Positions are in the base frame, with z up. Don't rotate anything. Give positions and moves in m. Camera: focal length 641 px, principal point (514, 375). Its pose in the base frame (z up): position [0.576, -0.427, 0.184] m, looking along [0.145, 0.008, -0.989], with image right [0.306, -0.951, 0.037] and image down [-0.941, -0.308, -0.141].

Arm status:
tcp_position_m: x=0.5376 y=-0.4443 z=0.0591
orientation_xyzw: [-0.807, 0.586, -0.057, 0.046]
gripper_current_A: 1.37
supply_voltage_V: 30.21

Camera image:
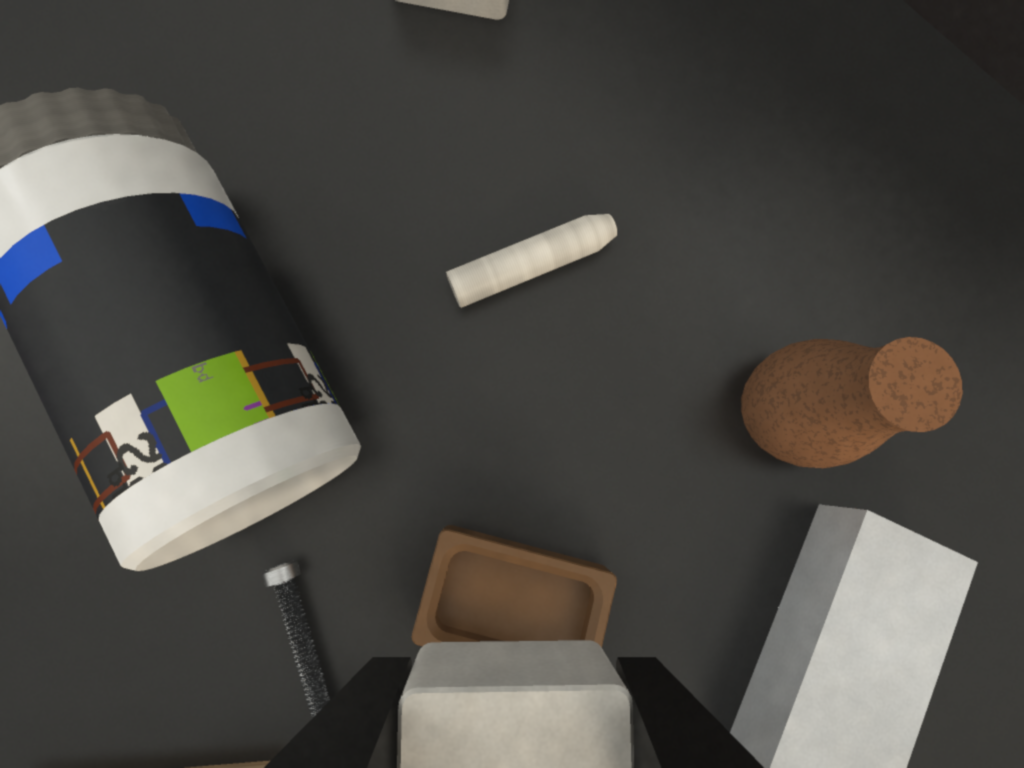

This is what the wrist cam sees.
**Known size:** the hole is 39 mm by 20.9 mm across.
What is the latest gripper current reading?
1.37 A

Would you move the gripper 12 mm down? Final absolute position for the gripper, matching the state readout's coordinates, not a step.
x=0.5376 y=-0.4443 z=0.0471
